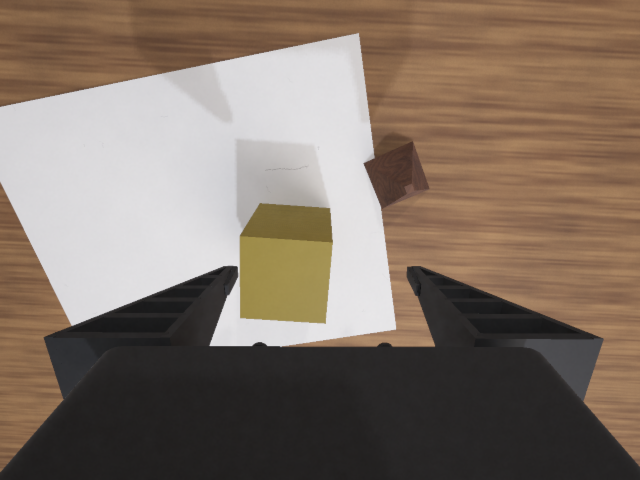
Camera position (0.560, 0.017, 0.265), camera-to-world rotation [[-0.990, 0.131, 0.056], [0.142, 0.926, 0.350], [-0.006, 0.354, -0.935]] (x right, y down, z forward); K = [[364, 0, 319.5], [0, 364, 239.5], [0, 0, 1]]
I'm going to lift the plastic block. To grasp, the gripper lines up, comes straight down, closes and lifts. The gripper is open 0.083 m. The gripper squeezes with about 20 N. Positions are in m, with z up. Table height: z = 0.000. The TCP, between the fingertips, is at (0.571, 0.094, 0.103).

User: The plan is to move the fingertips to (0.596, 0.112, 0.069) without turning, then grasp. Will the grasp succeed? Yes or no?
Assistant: Yes

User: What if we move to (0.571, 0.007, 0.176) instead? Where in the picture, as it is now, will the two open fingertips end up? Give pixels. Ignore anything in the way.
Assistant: (80, 63) and (455, 63)

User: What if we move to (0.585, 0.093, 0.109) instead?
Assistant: (205, 277) and (378, 277)
